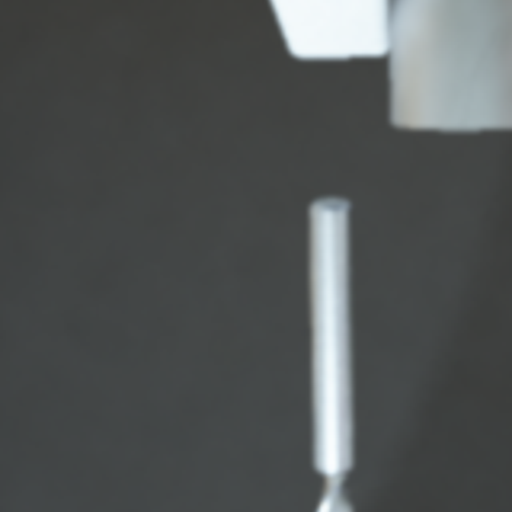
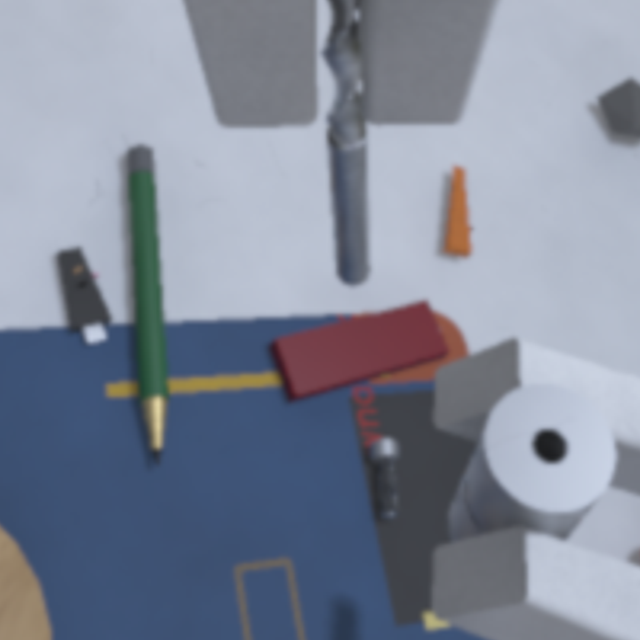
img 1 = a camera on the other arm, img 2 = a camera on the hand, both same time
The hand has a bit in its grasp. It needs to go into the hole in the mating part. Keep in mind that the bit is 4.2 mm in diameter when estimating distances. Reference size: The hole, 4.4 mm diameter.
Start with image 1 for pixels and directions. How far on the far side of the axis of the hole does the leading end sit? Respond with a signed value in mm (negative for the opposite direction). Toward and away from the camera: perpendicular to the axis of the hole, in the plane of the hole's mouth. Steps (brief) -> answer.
Image 1: leading end at (330, 202), hole at (485, 120)
Image 2: leading end at (353, 272), hole at (549, 446)
Let g be the gap along the axis, d the offset away from image 1's camera, and s the offset to the right in image 1
s ≈ -14.9 mm
In image 1 it looks 8.4 mm out along the axis: 1.0 g - 0.08 d - 0.01 s = 8.4
In image 2 it looks -29.9 mm across the axis (right is positive): -0.89 d + 0.47 s = -29.9
Solving: g = 10.3 mm, d = 25.7 mm
Final answer: 25.7
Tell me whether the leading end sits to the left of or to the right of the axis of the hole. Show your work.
Leading end at (330, 202), hole at (485, 120)
Gap along the axis ≈ 10.5 mm
Pushed straight in, it lands at (327, 105)
Its miss has a component of 154.7 px left
Scale that way ≈ 10.42 px/mm
Offset = 154.7 / 10.42 = 14.8 mm
Final answer: left
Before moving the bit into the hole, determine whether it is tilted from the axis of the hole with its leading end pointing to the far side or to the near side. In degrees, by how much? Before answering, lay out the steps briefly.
Leading end at (330, 202)
30 mm back along its center line: (334, 469)
If it were straight, that would be at (339, 479)
The difference has a component of 8.8 px to the far side
At about 3.48 px/mm, that's 8.8 / 3.48 = 2.5 mm
Its back end leans asin(2.5 / 30) = 5° that way, so its leading end points to the near side
Final answer: 5 deg to the near side
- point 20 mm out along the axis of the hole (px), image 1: (490, 352)
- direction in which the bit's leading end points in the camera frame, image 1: [0.00, -0.99, -0.12]
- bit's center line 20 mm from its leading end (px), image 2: (349, 182)
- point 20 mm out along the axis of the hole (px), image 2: (586, 383)
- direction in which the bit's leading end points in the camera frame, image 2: [0.05, 0.60, 0.80]
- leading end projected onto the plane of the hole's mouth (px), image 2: (348, 309)
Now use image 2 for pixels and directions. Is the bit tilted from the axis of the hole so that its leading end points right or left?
right
